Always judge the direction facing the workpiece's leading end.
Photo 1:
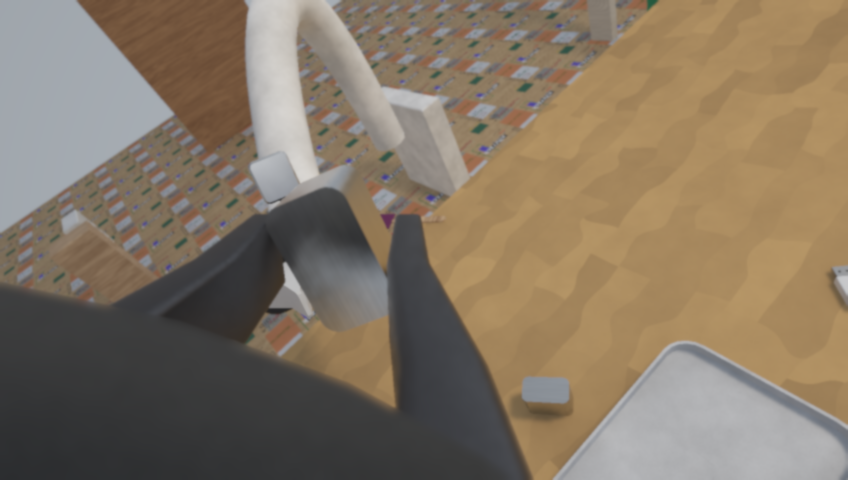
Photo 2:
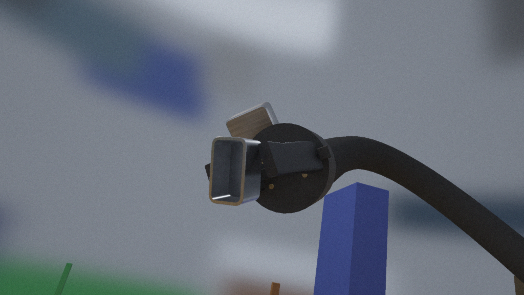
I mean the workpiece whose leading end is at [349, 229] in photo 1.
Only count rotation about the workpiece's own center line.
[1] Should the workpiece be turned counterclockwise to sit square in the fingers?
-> yes

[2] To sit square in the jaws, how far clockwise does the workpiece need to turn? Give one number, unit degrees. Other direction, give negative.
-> -23
